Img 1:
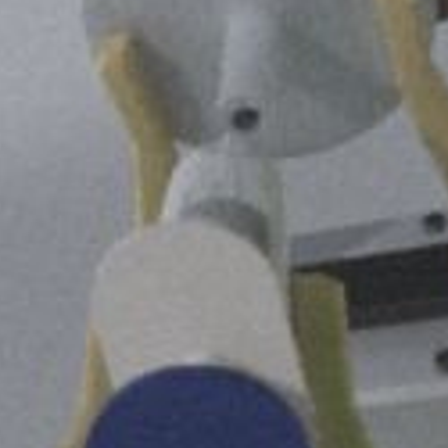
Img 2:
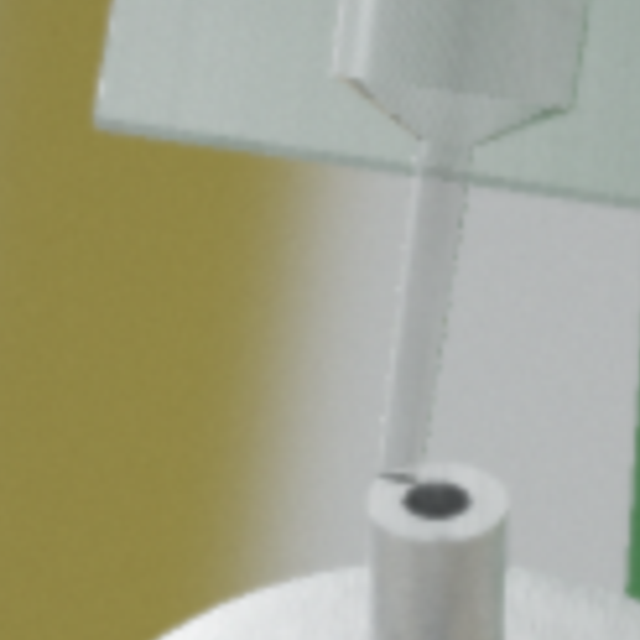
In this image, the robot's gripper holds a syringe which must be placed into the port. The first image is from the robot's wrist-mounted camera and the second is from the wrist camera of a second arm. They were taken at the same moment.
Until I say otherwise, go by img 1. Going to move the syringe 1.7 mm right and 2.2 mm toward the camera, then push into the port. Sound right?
Not yet. Tilt the syringe's tail end 22.1° away from the camera, pivoting on its tip. Then make that move, and guide it straight in.
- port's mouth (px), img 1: (247,120)
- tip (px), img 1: (232,142)
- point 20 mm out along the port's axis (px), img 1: (238,214)
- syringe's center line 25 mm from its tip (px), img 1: (226,201)
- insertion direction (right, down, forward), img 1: [0.09, -0.65, 0.75]
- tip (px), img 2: (398,478)
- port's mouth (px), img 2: (437,500)
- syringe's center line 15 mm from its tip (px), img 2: (432,240)
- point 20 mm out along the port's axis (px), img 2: (437,214)
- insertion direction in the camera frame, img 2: [0.00, 0.83, 0.56]
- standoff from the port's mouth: 2.6 mm
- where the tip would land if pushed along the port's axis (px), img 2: (399,512)
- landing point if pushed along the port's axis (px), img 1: (234,131)

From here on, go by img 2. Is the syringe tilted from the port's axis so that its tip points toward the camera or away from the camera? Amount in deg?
toward, 20.5°

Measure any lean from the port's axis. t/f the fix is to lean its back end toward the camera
true
